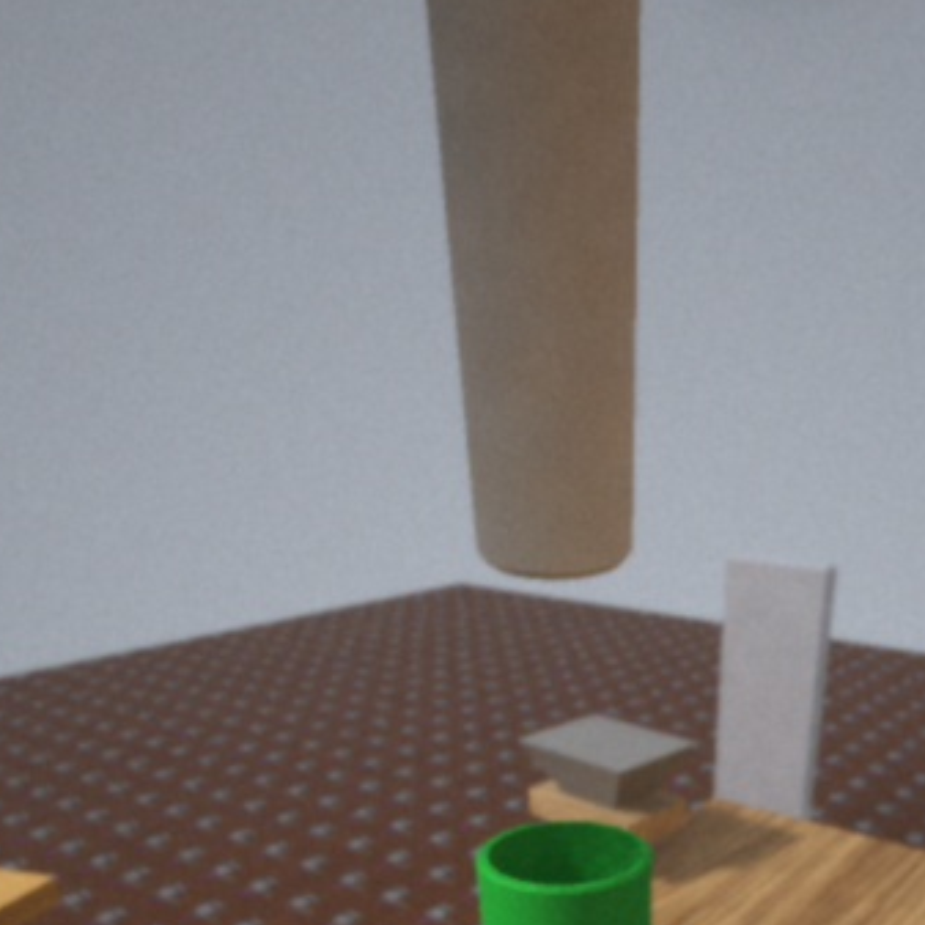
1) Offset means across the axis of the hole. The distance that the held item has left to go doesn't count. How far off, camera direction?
11.5 mm too far from the camera.
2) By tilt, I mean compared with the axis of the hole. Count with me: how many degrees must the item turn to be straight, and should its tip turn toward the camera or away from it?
11 degrees, toward the camera.
